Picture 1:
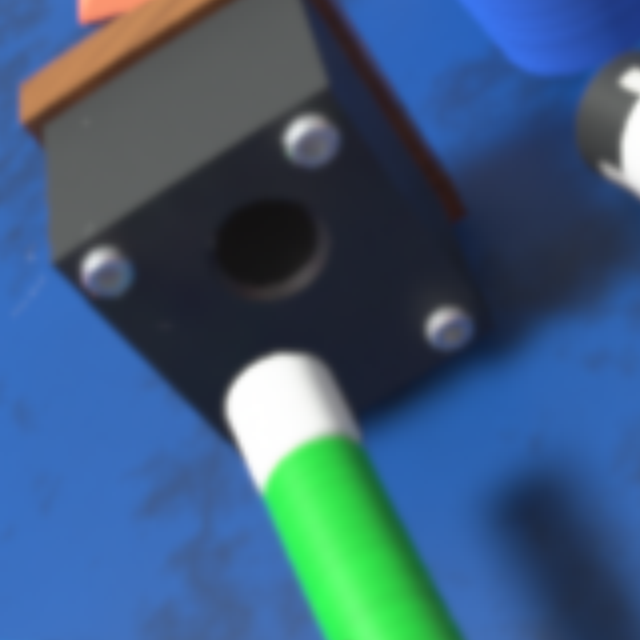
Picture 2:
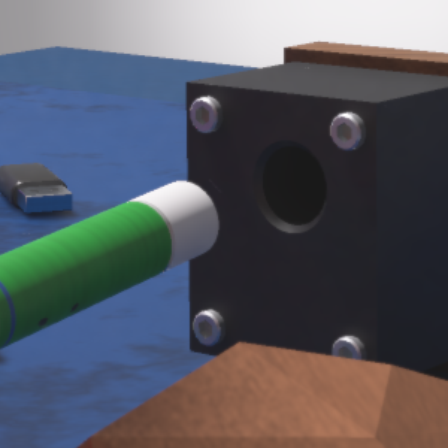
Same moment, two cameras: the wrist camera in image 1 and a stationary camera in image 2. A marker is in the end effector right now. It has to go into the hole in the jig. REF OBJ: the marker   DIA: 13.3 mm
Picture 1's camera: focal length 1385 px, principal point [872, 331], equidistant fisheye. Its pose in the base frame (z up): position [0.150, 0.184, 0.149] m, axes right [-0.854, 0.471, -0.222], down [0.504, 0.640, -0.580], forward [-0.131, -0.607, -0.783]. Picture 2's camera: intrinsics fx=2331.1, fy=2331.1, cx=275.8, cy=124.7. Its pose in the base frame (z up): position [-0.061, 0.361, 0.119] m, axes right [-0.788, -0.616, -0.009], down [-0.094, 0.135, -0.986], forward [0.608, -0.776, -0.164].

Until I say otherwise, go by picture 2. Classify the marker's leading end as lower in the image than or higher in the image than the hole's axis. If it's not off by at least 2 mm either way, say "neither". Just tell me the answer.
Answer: neither
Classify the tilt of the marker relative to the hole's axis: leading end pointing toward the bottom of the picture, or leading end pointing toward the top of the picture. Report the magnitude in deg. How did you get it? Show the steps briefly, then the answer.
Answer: Leading end at [189, 217]
30 mm back along its center line: [85, 264]
If it were straight, that would be at [71, 247]
The difference has a component of 19.2 px toward the bottom of the picture
At about 6.15 px/mm, that's 19.2 / 6.15 = 3.1 mm
Its tail end leans asin(3.1 / 30) = 6° that way, so its leading end points toward the top of the picture
Answer: 6° up
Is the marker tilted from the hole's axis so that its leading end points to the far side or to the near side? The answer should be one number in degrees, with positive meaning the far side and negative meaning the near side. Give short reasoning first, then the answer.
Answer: If it were straight, the marker would be seen about 42° from end-on
It's seen about 38° from end-on
Its tail end leans 42 - 38 = 4° to the near side, so its leading end points to the far side
Answer: 4
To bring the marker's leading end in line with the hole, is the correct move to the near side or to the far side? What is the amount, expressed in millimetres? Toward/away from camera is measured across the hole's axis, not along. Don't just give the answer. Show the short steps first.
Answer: Picture 2: leading end at [189, 217], hole at [289, 186]
Picture 1: leading end at [278, 391], hole at [268, 249]
Let g be the gap along the axis, d the offset away from picture 2's camera, and s the offset downward in picture 2
s ≈ 0.8 mm
In picture 2 it looks 18.0 mm out along the axis: 0.63 g + 0.78 d = 18.0
In picture 1 it looks -3.4 mm across the axis (right is positive): -0.79 d + 0.61 s = -3.4
Solving: g = 22.5 mm, d = 4.9 mm
Answer: 4.9 mm to the near side
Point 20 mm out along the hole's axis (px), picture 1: [295, 349]
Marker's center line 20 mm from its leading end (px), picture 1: [332, 509]
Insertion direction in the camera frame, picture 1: [-0.47, -0.64, 0.61]
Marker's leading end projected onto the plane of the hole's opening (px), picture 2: [270, 196]
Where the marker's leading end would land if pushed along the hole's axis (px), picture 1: [249, 277]
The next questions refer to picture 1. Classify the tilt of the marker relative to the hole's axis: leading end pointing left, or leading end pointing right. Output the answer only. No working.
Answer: Left
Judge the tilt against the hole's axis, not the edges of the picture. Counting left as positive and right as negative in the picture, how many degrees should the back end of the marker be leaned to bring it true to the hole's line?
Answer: 7°
